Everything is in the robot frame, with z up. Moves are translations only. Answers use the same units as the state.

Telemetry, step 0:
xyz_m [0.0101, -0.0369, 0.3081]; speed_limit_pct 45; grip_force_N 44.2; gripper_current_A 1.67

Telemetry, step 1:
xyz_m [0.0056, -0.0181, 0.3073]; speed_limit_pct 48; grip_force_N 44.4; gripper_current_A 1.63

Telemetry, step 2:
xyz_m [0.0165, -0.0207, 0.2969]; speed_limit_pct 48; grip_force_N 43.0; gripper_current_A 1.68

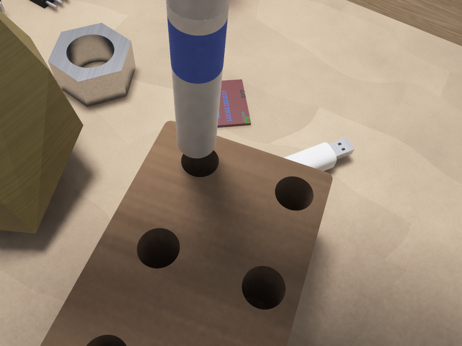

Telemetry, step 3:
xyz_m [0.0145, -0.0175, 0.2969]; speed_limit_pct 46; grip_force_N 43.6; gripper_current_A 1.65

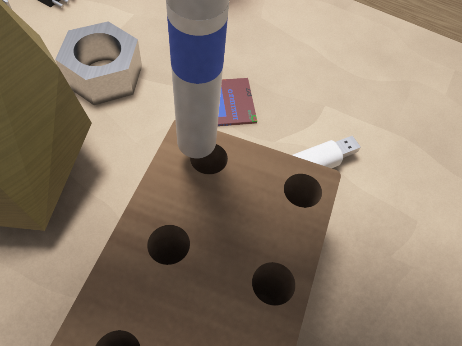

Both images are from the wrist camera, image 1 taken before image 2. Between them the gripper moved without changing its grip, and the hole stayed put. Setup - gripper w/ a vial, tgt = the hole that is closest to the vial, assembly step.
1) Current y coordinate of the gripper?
-0.0175
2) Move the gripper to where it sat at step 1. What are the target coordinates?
[0.0056, -0.0181, 0.3073]
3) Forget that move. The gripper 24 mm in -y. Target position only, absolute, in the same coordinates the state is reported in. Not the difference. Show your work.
Now at [0.0145, -0.0175, 0.2969]
Move by [0.0000, -0.0240, 0.0000]
x: 0.0145 + 0.0000 = 0.0145
y: -0.0175 - 0.0240 = -0.0415
z: 0.2969 + 0.0000 = 0.2969
Answer: [0.0145, -0.0415, 0.2969]
